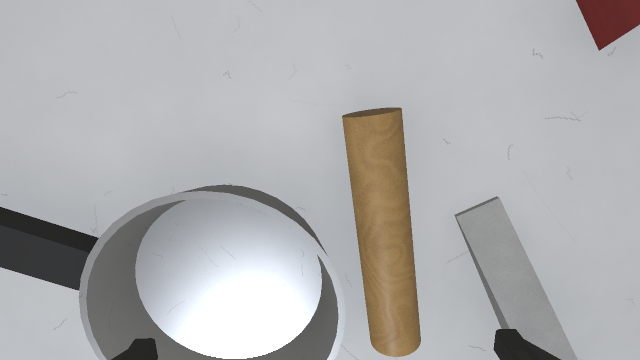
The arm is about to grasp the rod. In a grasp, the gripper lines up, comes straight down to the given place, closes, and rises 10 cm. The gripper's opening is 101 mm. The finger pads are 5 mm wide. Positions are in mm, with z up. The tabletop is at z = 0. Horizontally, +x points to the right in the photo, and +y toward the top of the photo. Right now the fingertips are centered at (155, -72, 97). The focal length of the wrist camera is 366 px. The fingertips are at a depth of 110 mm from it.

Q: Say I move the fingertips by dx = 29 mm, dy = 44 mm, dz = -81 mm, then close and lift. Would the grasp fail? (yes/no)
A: no
